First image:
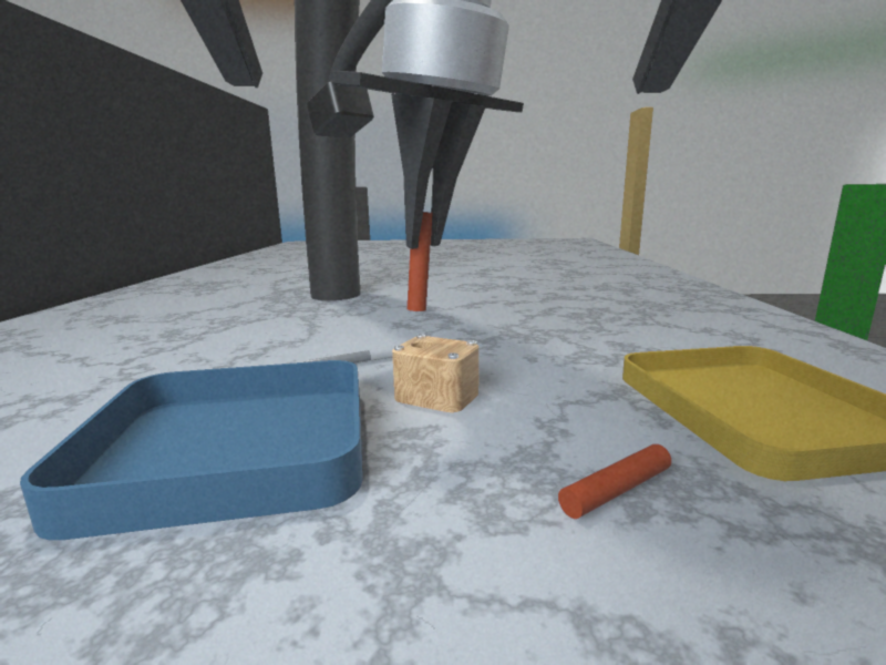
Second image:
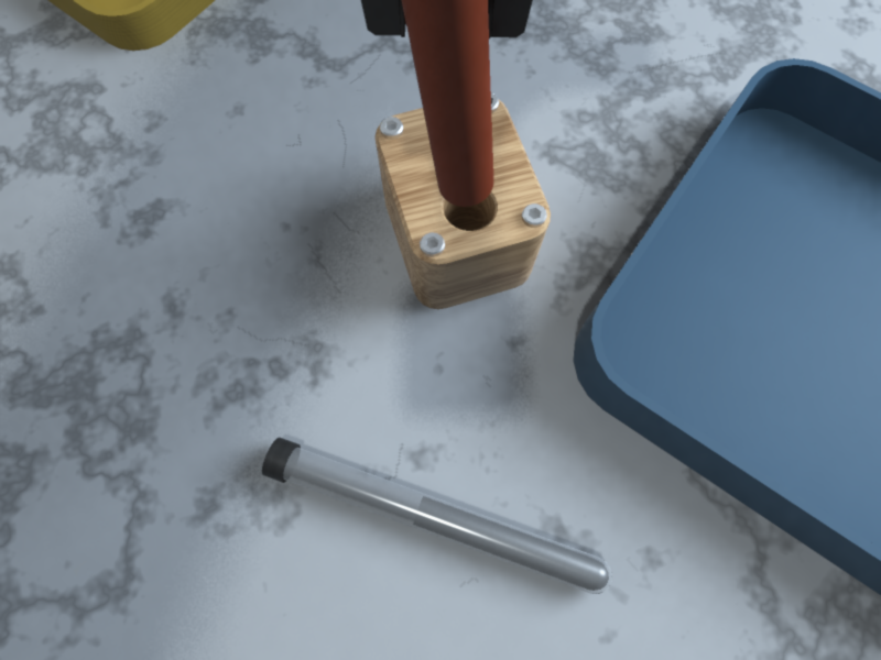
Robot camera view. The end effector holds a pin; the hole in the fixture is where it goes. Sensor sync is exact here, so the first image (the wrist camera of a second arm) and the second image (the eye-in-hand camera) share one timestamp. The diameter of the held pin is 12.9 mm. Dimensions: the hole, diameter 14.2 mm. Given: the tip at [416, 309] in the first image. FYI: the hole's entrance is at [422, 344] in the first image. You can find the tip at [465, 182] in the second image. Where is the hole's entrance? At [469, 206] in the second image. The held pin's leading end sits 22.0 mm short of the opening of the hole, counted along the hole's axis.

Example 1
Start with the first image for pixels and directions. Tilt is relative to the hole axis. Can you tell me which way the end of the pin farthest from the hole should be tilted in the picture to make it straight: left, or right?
Left
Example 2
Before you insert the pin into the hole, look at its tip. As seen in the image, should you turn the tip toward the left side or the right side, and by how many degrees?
The right side, 5.1 degrees
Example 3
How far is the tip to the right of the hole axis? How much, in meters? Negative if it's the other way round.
-0.003
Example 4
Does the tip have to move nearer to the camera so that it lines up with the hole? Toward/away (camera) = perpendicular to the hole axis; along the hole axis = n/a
yes
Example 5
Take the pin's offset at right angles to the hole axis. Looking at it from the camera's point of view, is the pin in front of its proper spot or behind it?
behind
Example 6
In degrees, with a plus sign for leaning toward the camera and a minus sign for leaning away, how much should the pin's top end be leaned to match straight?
+3.8°
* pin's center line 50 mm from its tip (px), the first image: [421, 232]
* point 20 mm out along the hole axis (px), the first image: [421, 314]
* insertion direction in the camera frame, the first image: [0.02, 0.96, 0.28]
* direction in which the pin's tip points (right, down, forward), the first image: [-0.07, 0.98, 0.21]
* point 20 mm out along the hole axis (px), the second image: [473, 162]
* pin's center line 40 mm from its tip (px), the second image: [450, 46]
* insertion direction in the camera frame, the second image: [0.00, 0.32, 0.95]
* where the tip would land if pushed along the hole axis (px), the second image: [462, 228]
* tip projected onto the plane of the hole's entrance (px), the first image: [417, 341]
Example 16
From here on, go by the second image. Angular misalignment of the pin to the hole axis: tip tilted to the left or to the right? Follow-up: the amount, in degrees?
right, 6.4 degrees
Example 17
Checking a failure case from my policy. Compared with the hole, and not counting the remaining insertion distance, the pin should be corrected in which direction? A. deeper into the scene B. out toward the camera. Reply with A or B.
A
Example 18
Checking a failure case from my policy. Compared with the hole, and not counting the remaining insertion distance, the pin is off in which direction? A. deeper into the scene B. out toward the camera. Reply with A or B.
B
